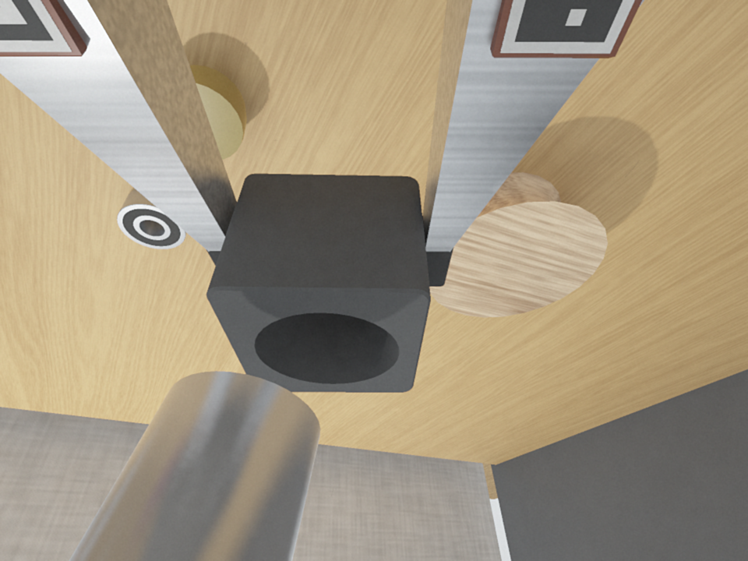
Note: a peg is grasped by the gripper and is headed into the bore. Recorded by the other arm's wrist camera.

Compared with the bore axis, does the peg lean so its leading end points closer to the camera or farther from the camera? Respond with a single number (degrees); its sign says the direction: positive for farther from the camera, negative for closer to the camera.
10
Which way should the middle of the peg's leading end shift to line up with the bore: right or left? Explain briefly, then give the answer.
Leading end at (244, 420), bore at (327, 353)
Gap along the axis ≈ 20.2 mm
Pushed straight in, it lands at (263, 331)
Its miss has a component of 67.0 px left
Scale that way ≈ 4.28 px/mm
Offset = 67.0 / 4.28 = 15.7 mm
Answer: Right
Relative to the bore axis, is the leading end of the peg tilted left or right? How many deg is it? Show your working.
Leading end at (244, 420)
20 mm back along its center line: (200, 533)
If it were straight, that would be at (219, 540)
The difference has a component of 18.0 px left
At about 6.48 px/mm, that's 18.0 / 6.48 = 2.8 mm
Its rear end leans asin(2.8 / 20) = 8° that way, so its leading end points right
Answer: Right, 8°
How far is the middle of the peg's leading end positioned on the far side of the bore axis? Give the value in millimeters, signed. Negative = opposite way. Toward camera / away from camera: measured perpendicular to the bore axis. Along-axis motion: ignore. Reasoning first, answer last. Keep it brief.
Leading end at (244, 420), bore at (327, 353)
Gap along the axis ≈ 20.2 mm
Pushed straight in, it lands at (263, 331)
Its miss has a component of 14.4 px closer to the camera
Scale that way ≈ 2.11 px/mm
Offset = 14.4 / 2.11 = 6.8 mm
Answer: -6.8
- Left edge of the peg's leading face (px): (167, 404)
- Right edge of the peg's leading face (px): (319, 435)
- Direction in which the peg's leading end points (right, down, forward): [0.09, -0.62, 0.78]
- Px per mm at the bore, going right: 4.1
